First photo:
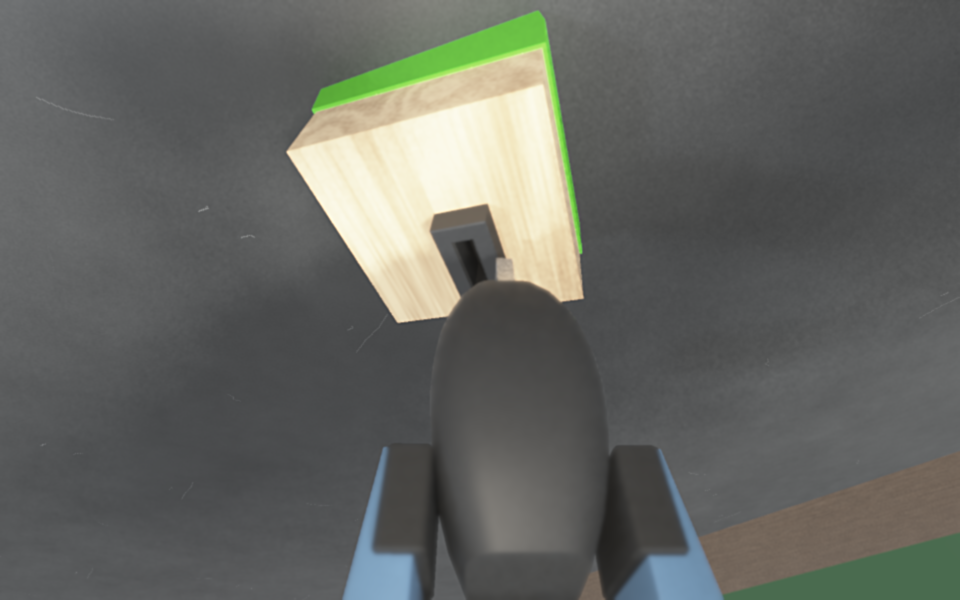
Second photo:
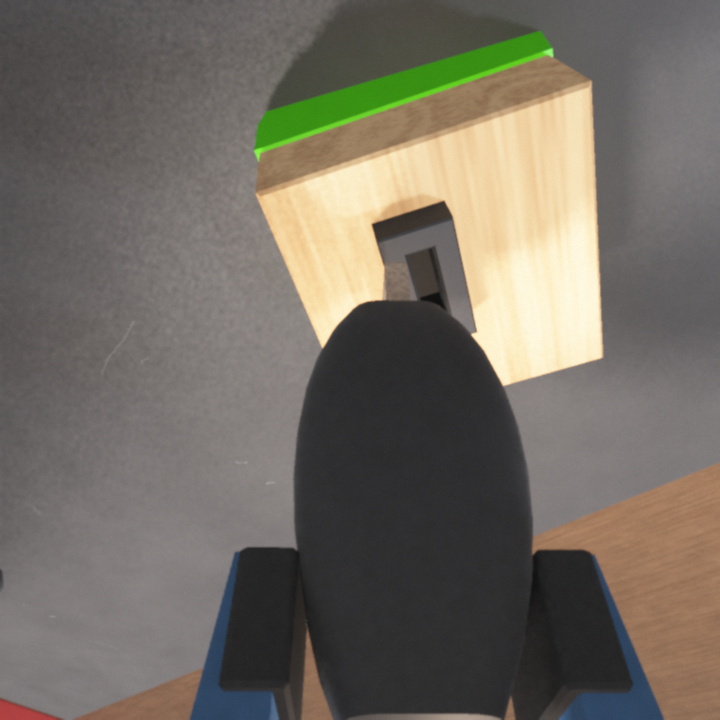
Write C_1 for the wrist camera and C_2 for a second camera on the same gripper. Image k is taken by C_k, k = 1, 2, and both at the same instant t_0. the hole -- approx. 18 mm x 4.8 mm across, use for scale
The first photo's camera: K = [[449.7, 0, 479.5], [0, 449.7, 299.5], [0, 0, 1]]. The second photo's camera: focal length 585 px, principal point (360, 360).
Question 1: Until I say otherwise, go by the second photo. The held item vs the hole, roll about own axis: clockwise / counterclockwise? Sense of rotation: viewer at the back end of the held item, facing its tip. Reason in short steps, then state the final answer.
Across its tip, its midline runs from (382, 295) to (402, 295)
Matched to the hole, that would run from (382, 297) to (402, 293)
So it's rolled about 17° clockwise
Answer: clockwise
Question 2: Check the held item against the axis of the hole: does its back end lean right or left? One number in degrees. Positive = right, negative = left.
-8
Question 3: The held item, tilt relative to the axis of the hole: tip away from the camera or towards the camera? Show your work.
Tip at (392, 295)
50 mm back along its center line: (406, 541)
If it were straight, that would be at (447, 505)
The difference has a component of 30.6 px away from the camera
At about 4.61 px/mm, that's 30.6 / 4.61 = 6.6 mm
Its back end leans asin(6.6 / 50) = 8° that way, so its tip points towards the camera
Answer: towards
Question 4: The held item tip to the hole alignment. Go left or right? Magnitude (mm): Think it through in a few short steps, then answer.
Tip at (392, 295), hole at (430, 290)
Gap along the axis ≈ 3.9 mm
Pushed straight in, it lands at (389, 285)
Its miss has a component of 37.1 px left
Scale that way ≈ 5.04 px/mm
Offset = 37.1 / 5.04 = 7.4 mm
Answer: right, 7.4 mm
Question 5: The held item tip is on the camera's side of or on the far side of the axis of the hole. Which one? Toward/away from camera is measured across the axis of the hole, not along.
camera's side
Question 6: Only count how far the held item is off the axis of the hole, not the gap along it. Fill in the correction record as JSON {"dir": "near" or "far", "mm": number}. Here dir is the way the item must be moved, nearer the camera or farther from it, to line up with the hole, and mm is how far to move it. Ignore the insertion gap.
{"dir": "far", "mm": 4.2}
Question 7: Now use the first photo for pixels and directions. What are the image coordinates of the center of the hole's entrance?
(473, 267)
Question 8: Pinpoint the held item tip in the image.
(502, 284)
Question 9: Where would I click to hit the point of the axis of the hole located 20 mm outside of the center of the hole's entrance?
(465, 323)
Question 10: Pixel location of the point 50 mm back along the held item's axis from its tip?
(515, 445)
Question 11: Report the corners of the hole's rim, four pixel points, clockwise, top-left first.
(454, 244), (471, 240), (490, 288), (474, 291)
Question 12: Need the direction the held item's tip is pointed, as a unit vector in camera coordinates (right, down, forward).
[0.00, -0.61, 0.79]
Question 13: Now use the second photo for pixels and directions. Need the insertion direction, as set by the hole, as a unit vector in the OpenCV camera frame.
[-0.10, -0.62, 0.78]
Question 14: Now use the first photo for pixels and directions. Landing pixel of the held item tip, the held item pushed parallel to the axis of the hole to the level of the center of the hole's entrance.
(503, 274)
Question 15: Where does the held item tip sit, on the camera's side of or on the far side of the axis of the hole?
far side
